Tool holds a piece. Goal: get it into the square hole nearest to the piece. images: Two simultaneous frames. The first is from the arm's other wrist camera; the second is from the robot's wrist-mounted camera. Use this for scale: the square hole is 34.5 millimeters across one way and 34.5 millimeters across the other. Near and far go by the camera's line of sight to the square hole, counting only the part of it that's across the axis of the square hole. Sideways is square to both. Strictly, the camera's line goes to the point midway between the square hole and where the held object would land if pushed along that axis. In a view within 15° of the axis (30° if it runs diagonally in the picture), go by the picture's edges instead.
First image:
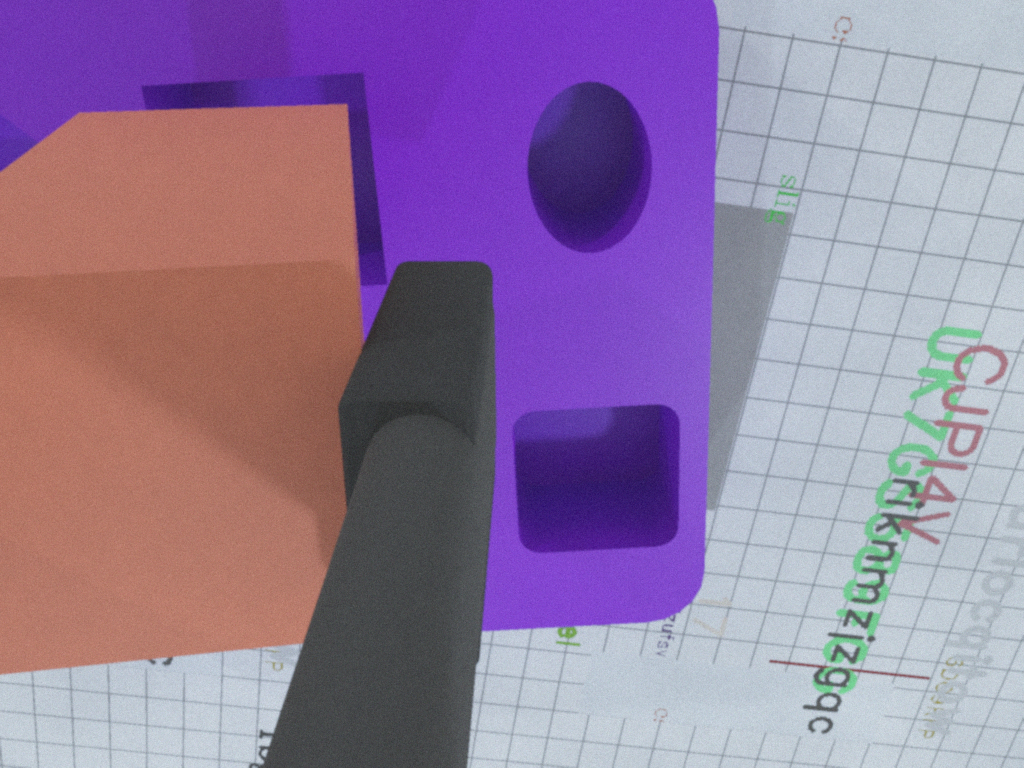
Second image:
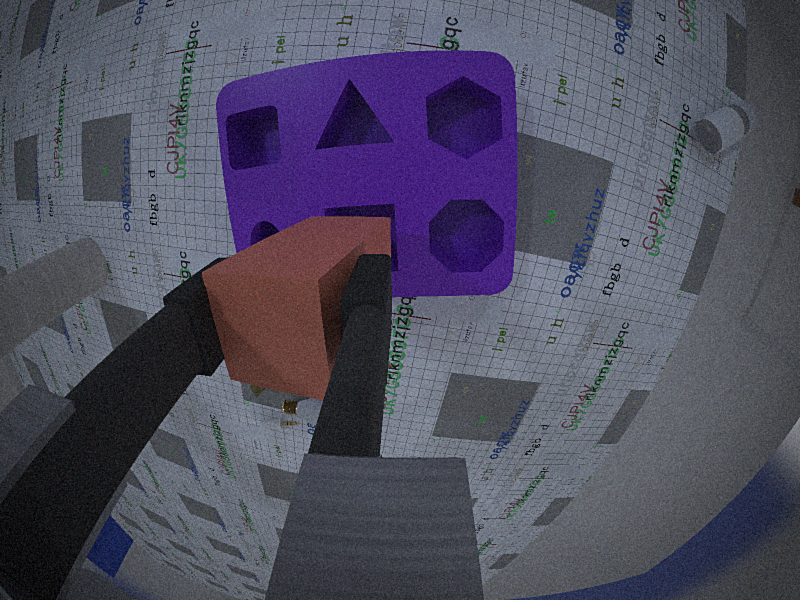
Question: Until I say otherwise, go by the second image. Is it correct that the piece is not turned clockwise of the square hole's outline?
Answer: No
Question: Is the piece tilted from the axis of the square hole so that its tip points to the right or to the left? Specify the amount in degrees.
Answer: 7 deg right
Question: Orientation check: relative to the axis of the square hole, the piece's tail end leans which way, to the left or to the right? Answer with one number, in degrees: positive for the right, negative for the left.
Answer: -7
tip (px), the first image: [231, 234]
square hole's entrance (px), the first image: [269, 189]
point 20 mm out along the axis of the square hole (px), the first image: [241, 223]
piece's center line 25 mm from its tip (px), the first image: [211, 295]
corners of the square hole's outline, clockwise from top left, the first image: [141, 85], [363, 72], [387, 284], [183, 296]
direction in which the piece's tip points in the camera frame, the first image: [-0.15, -0.41, 0.90]
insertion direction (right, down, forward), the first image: [-0.01, -0.42, 0.91]
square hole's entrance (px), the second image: [361, 240]
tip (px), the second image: [351, 256]
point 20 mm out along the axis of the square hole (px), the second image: [354, 252]
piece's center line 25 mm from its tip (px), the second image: [328, 277]
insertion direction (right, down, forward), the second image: [0.07, -0.41, 0.91]
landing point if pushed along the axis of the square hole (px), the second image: [361, 240]
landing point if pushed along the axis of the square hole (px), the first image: [269, 189]
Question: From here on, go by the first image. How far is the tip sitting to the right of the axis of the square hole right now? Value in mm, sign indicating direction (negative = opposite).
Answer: 0.0
